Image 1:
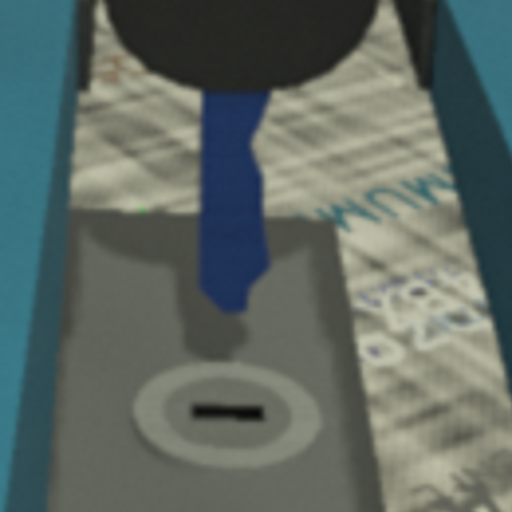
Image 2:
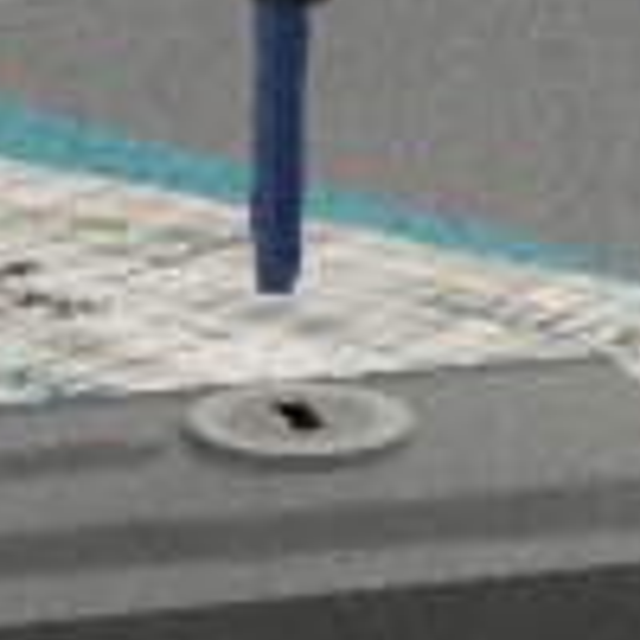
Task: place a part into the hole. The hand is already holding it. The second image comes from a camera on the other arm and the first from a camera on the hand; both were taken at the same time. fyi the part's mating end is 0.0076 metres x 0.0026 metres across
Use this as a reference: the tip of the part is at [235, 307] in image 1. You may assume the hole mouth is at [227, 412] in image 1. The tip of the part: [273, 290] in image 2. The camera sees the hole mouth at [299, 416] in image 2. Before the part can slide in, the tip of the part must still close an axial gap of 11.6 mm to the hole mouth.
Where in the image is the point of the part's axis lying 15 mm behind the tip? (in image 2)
[276, 119]

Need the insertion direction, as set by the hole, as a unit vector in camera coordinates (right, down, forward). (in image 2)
[0.02, 0.94, 0.33]

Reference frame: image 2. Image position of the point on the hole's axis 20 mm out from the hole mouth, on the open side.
[301, 192]

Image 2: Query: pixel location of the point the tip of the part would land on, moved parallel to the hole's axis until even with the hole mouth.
[272, 418]

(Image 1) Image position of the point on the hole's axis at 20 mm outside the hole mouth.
[241, 247]

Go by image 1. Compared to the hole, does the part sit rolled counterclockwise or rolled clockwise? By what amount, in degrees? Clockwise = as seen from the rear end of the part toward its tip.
0°

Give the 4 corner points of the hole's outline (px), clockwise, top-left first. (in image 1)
[190, 403], [263, 406], [265, 421], [190, 419]

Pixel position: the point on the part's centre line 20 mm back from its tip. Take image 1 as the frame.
[238, 132]

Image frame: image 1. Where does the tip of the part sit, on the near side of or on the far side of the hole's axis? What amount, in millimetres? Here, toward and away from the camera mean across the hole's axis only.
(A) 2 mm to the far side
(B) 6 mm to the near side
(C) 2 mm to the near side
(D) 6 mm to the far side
A

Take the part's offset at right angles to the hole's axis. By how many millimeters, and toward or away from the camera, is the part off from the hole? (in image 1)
2 mm away from the camera.

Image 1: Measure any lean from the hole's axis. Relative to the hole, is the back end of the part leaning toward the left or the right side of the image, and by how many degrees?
Toward the left side, 3 degrees

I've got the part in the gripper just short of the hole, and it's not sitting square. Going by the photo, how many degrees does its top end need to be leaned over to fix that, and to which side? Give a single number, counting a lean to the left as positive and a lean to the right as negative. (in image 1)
-3°

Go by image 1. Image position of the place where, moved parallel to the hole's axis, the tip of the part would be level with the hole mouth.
[227, 399]
